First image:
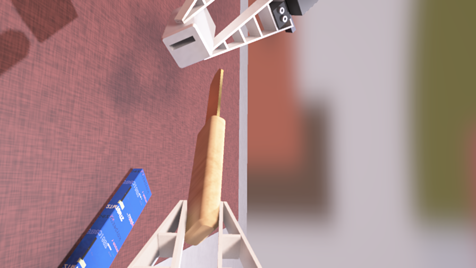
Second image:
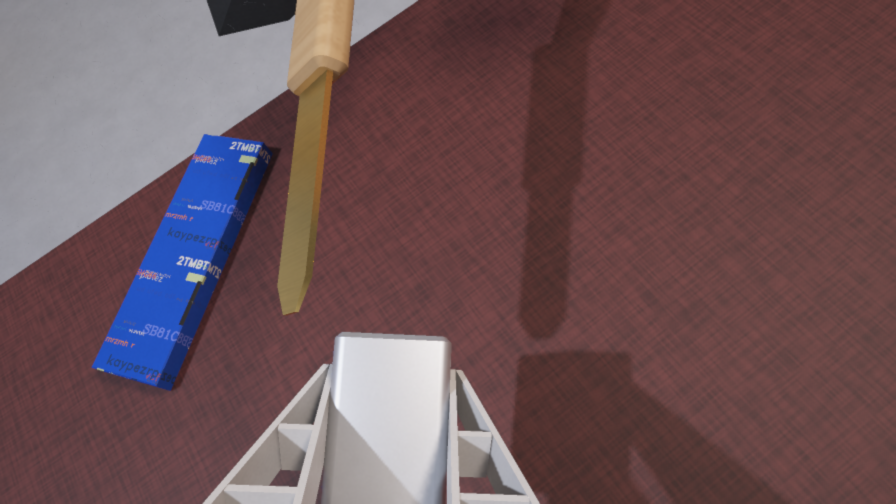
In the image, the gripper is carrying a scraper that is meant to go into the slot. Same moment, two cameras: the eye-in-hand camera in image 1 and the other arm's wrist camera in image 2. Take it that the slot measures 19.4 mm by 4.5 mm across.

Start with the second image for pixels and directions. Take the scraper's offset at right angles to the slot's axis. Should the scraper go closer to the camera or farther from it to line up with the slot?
Farther
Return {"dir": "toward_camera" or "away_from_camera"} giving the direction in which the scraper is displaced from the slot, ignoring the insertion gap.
{"dir": "toward_camera"}
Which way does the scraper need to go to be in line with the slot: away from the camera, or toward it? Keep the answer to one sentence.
It needs to go away from the camera.
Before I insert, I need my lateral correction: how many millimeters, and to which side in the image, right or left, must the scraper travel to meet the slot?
31 mm, right
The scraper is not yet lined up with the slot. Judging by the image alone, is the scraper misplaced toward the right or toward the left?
Toward the left
